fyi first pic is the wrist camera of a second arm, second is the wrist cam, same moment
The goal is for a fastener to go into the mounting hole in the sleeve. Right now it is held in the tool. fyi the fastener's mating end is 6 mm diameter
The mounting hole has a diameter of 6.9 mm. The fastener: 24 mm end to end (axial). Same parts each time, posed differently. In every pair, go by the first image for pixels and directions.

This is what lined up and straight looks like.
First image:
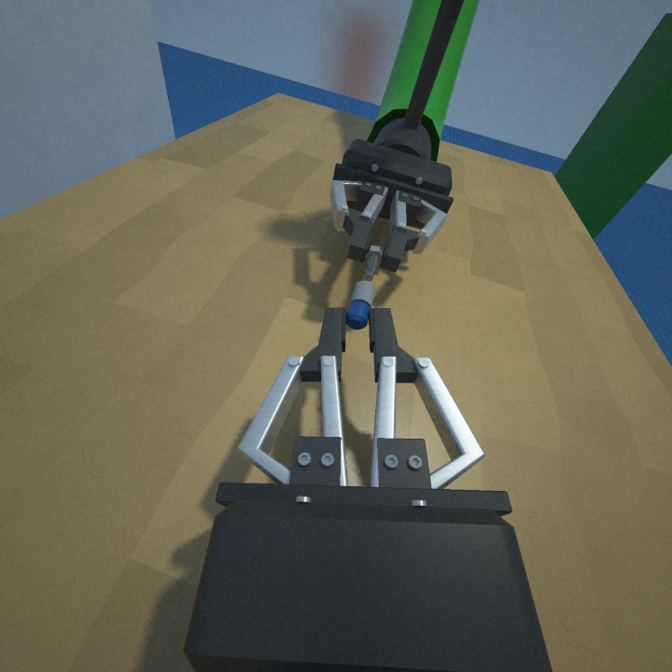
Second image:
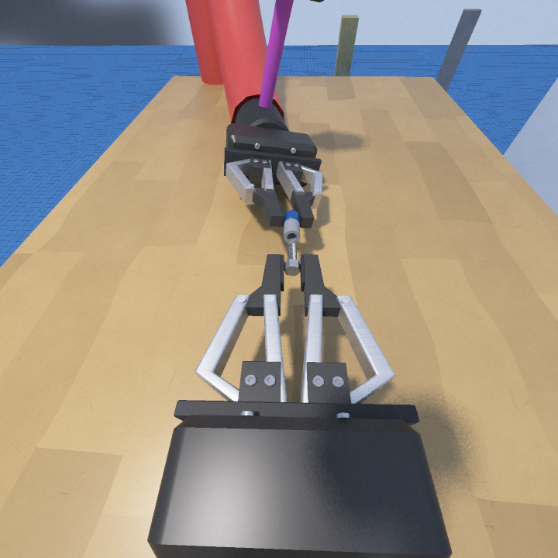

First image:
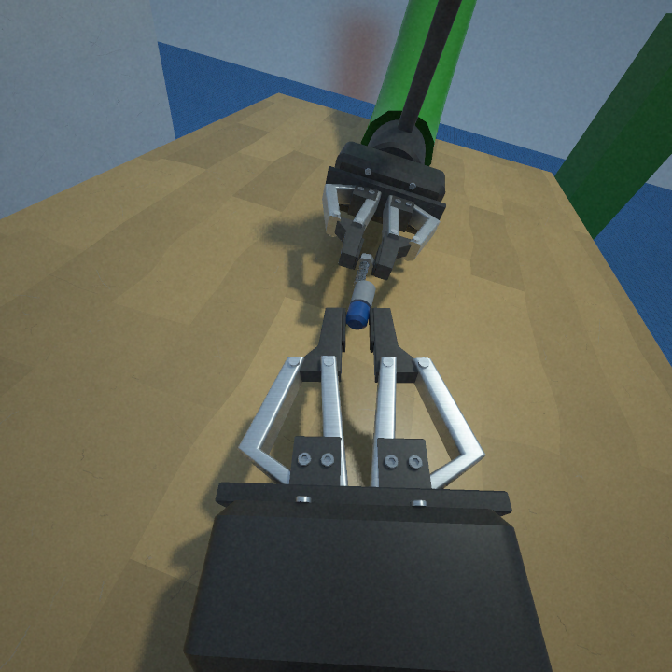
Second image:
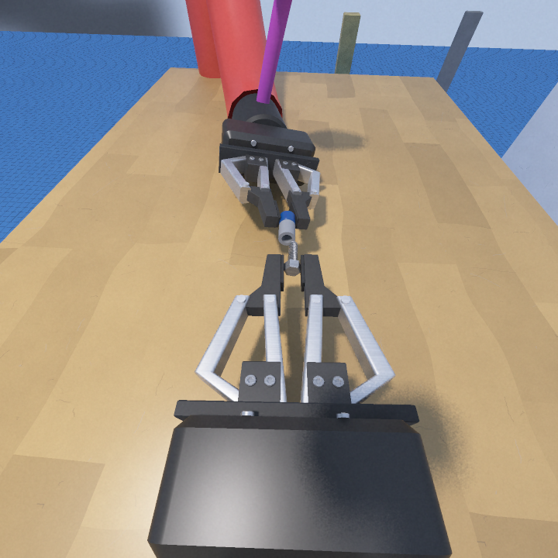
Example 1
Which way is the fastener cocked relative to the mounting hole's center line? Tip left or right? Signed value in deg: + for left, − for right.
1.3
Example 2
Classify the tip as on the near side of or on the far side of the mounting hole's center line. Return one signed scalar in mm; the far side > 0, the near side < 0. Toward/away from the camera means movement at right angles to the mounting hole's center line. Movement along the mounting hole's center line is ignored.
1.9
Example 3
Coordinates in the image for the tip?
(358, 285)
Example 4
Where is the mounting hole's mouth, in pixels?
(365, 288)
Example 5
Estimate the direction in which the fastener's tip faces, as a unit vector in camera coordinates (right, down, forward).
[-0.26, 0.74, -0.62]
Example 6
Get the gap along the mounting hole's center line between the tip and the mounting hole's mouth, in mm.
2.8
